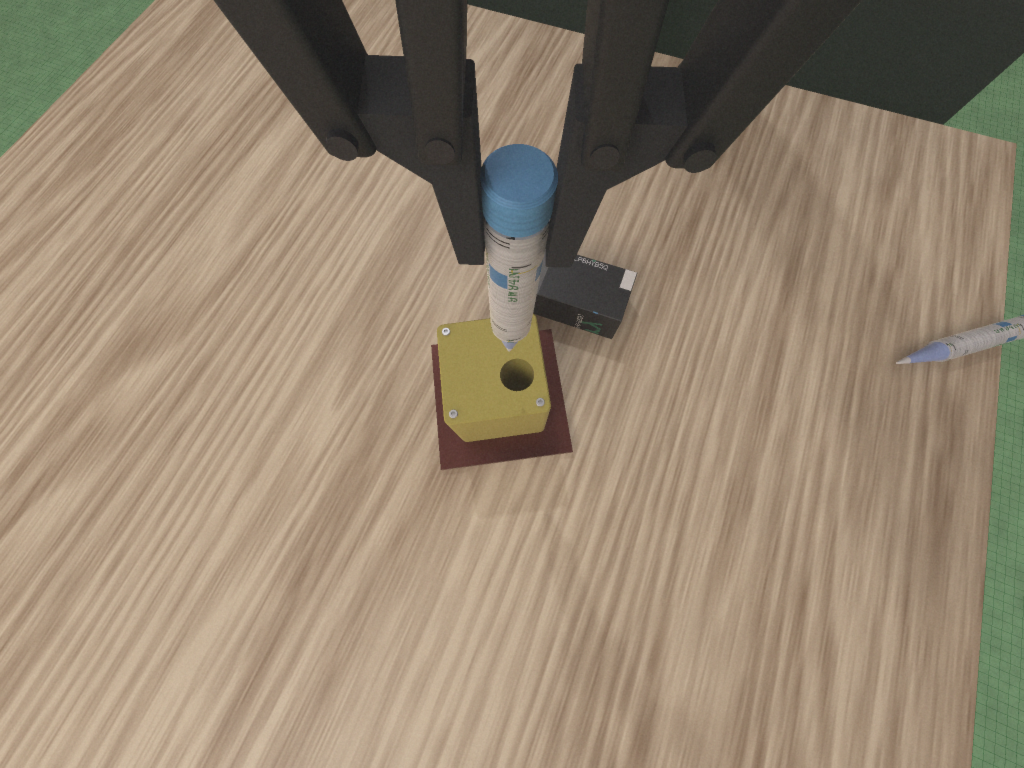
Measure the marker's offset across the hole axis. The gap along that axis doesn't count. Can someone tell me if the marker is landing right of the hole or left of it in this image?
It's landing left of it.

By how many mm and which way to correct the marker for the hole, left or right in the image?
3 mm right

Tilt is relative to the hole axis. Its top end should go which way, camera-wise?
Away from the camera.

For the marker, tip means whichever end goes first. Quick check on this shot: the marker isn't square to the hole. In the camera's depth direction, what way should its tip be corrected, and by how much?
Toward the camera, 3°

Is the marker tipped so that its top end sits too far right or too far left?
right

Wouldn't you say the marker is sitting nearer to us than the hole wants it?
No

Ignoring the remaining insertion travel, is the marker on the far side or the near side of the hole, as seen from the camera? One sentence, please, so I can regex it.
It is on the far side.
